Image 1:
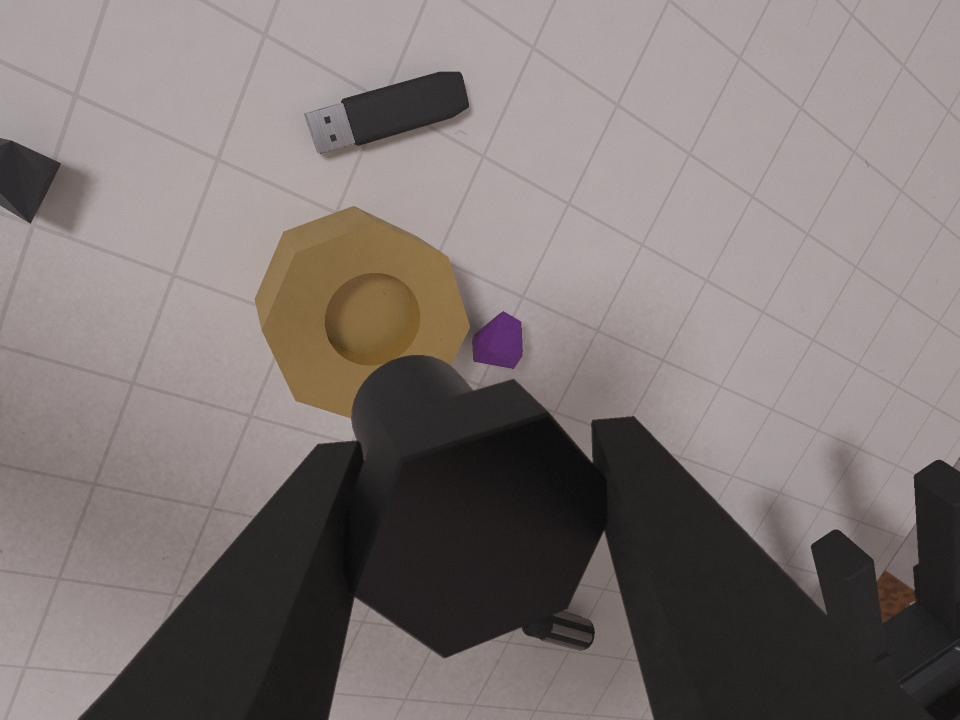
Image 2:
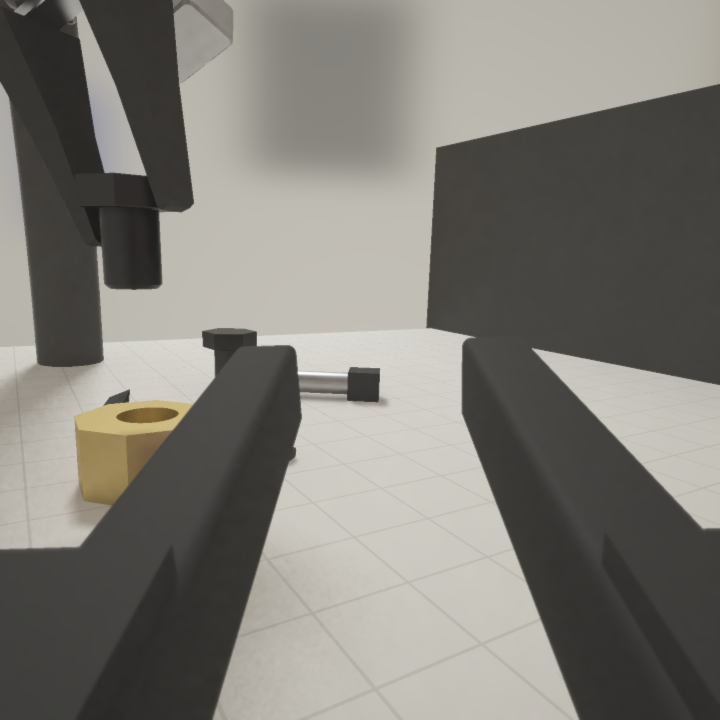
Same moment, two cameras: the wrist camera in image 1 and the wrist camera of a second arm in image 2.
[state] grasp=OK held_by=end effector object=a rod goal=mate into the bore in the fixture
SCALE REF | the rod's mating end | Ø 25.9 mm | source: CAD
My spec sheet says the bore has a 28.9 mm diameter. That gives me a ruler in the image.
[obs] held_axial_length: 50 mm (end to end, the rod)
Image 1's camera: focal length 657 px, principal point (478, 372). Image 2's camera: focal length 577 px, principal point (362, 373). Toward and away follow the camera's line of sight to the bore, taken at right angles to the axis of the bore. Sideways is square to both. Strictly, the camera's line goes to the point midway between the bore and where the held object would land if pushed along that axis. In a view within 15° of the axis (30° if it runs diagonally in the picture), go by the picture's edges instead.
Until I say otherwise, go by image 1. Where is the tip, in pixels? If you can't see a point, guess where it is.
(409, 407)
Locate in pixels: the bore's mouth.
(373, 320)
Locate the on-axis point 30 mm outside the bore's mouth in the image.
(398, 353)
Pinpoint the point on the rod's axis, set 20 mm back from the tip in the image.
(436, 451)
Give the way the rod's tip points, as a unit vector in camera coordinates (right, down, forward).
[-0.35, -0.37, 0.86]
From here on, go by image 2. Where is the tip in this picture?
(134, 288)
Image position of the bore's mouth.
(148, 414)
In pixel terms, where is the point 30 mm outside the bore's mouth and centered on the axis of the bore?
(145, 354)
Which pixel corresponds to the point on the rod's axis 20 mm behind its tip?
(131, 244)
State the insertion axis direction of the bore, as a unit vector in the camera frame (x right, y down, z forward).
[-0.03, 0.98, 0.20]
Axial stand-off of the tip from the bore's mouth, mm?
61.4 mm
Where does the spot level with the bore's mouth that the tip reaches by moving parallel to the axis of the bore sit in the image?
(139, 413)
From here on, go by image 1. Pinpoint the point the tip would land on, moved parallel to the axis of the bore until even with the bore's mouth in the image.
(355, 323)
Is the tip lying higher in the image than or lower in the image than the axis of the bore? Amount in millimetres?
0.5 mm lower
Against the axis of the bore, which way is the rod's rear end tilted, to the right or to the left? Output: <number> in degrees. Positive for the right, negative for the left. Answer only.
0
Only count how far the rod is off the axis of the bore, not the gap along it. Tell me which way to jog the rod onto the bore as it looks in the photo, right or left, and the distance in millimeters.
Right, 5.6 millimeters
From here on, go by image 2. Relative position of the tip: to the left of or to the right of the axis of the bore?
left
